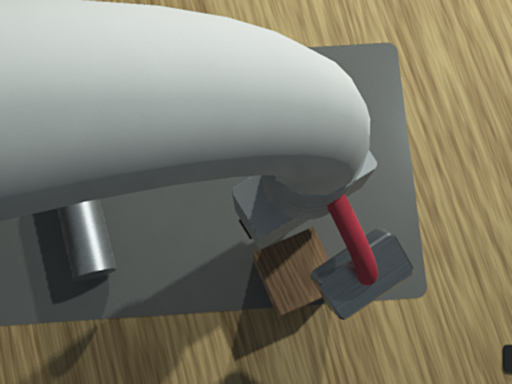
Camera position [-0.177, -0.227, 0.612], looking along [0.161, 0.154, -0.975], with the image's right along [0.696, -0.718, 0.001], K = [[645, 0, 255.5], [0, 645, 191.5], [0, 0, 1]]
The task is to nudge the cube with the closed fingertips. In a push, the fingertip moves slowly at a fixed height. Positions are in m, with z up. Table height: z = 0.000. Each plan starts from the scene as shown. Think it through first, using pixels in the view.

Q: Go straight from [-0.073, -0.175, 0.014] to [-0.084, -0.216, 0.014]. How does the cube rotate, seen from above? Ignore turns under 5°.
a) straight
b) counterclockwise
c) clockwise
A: Center of mass: [295, 273]
Path: [292, 218] to [316, 256]
Looking along the push, its line passes 0.027 m left of the center of mass.
Pushing on the left turns it clockwise.
Answer: c

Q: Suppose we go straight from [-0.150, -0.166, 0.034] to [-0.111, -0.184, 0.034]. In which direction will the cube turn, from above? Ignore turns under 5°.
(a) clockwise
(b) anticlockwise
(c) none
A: Center of mass: [295, 273]
Path: [227, 267] to [271, 250]
Looking along the push, its line passes 0.027 m left of the center of mass.
Pushing on the left turns it clockwise.
Answer: a

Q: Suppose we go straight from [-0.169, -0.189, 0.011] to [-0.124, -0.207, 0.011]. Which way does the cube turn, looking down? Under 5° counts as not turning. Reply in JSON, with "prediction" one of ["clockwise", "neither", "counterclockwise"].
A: Center of mass: [295, 273]
Path: [231, 303] to [278, 281]
The line of the push goes through the center of mass.
That leaves almost no lever to turn it.
Answer: {"prediction": "neither"}
